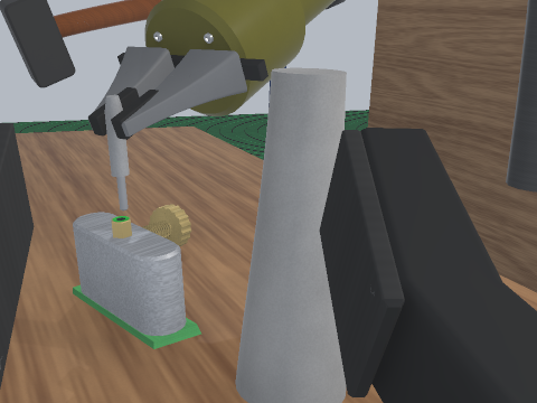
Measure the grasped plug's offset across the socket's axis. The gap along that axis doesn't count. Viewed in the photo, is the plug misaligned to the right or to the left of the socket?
Right
